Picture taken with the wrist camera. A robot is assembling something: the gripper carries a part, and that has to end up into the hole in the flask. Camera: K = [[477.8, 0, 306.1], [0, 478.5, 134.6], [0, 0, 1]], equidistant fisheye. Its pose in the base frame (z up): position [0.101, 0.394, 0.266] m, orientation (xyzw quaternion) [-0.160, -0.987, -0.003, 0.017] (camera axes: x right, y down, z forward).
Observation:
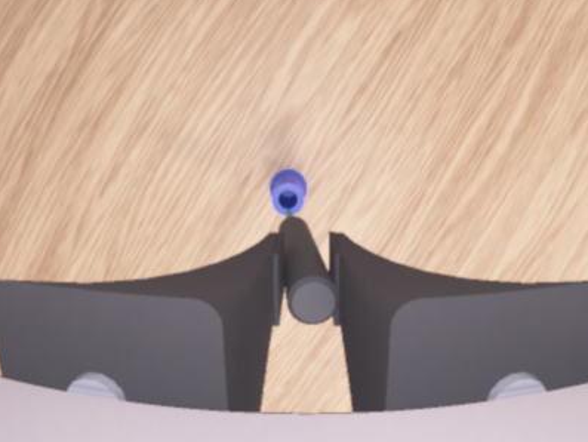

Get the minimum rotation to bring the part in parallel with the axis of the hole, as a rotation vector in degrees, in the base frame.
[1, 3, 0]
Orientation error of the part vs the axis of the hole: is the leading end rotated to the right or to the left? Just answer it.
left
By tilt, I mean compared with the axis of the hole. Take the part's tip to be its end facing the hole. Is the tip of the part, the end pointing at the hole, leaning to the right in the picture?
No
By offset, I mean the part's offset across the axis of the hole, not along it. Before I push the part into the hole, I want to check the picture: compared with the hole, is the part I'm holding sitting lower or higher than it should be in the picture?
lower
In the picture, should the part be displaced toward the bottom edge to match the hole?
No
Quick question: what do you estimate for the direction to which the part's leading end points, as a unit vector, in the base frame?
[0.04, -0.01, -1.00]
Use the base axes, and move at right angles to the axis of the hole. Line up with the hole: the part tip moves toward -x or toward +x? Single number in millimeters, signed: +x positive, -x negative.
-0.4
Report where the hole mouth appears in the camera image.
(288, 199)
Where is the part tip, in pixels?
(287, 209)
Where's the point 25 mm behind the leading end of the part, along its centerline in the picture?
(290, 219)
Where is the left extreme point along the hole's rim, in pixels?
(278, 199)
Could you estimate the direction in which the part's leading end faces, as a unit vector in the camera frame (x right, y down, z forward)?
[-0.08, 0.00, 1.00]
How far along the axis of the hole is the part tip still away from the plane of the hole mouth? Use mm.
Hard to tell from nearly end-on: probably 18 to 42 mm. A side view would settle it.
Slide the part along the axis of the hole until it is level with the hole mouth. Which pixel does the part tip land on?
(288, 202)
